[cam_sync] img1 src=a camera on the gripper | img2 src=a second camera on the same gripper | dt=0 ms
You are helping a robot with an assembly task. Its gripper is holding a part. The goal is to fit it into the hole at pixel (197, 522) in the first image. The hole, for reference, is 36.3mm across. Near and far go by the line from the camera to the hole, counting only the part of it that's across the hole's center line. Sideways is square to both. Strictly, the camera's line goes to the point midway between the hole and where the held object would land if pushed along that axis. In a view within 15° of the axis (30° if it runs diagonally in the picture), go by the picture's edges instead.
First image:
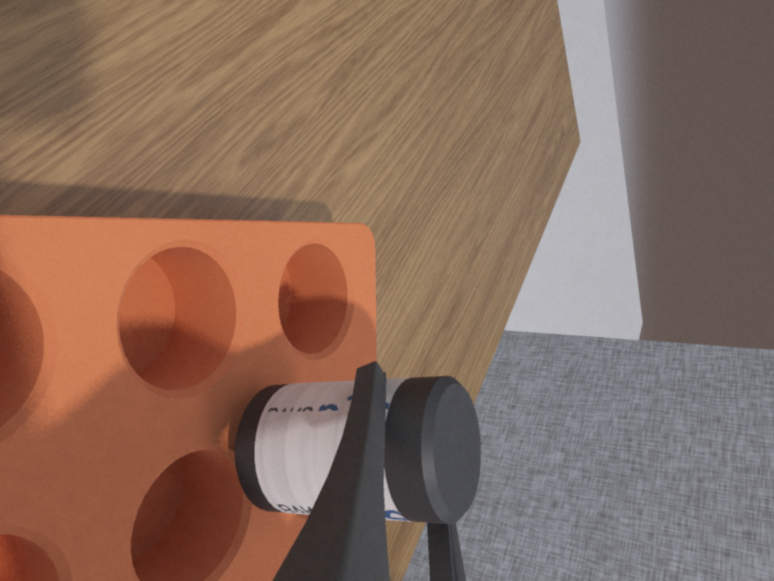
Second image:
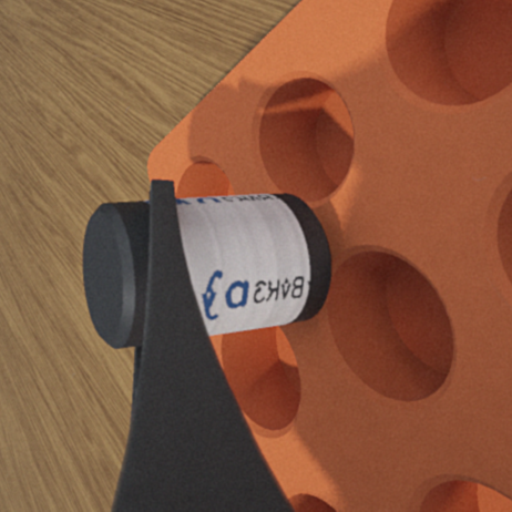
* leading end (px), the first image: x=271, y=446
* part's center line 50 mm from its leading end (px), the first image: x=430, y=447
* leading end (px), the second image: x=294, y=255
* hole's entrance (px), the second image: x=379, y=325
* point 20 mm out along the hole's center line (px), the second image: x=324, y=340
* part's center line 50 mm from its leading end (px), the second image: x=129, y=271
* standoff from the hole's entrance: 5 mm
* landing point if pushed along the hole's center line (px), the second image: x=306, y=253
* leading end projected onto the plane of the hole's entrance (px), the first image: x=259, y=443
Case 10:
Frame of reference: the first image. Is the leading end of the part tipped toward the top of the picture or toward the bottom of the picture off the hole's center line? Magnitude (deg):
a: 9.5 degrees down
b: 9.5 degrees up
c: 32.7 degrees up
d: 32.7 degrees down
a
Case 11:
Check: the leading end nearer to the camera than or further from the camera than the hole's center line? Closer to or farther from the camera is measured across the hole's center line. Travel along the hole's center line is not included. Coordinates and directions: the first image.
further
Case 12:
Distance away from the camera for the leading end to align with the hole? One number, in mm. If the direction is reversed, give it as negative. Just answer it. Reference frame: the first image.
-14
